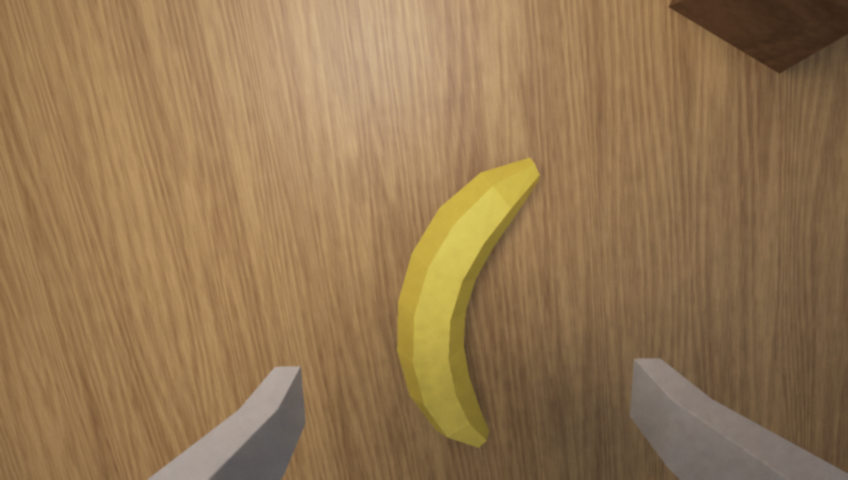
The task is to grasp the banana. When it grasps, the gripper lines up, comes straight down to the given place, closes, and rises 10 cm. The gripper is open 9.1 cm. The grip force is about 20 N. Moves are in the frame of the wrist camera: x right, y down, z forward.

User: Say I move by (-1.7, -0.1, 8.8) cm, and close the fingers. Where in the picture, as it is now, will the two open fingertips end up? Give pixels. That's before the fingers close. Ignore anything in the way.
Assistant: (314, 331) and (512, 327)

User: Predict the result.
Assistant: It's held firmly, and lifts cleanly.
